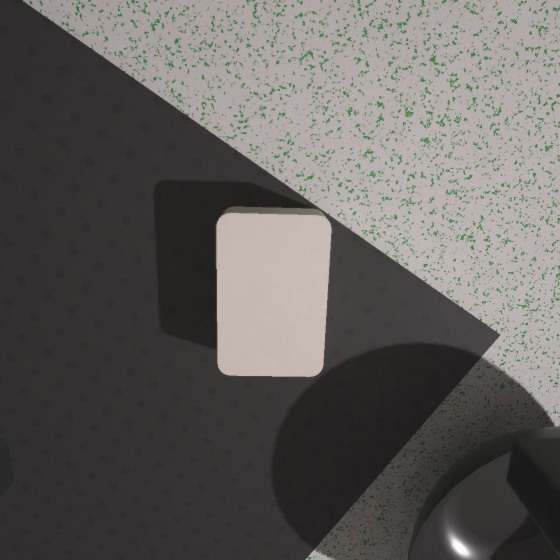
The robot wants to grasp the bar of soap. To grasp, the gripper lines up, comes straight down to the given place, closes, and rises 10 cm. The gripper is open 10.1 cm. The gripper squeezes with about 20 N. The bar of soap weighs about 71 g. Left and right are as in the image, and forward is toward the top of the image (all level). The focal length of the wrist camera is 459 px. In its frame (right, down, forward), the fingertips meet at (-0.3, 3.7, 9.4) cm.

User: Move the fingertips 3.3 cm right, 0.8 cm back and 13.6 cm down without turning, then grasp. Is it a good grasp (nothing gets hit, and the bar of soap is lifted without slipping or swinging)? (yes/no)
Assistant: no

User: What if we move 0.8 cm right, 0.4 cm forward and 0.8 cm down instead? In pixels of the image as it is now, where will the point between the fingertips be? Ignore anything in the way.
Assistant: (299, 416)

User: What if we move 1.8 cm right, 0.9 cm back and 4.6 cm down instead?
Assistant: (323, 385)

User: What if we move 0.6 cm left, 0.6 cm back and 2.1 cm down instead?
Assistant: (240, 426)

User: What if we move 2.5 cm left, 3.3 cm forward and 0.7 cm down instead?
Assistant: (138, 293)

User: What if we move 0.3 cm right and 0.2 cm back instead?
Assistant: (279, 465)

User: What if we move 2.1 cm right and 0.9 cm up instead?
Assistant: (376, 489)

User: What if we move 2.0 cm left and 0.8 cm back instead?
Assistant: (169, 493)

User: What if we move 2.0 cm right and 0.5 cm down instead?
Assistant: (359, 442)
